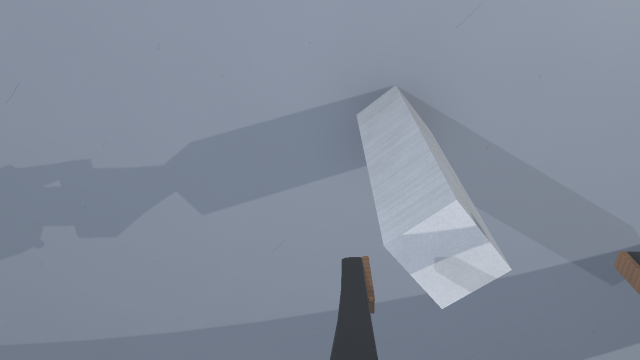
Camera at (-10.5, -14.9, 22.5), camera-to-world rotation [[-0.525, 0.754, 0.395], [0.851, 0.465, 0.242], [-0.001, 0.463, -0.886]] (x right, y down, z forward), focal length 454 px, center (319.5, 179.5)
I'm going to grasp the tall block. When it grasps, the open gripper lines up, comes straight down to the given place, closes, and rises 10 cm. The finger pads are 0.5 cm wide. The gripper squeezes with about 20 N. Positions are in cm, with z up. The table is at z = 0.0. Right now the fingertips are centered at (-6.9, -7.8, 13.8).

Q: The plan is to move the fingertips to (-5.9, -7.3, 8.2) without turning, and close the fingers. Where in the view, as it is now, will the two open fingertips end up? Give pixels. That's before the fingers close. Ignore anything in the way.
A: (350, 191) and (515, 187)

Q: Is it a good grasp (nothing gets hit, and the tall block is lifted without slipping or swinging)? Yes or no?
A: Yes
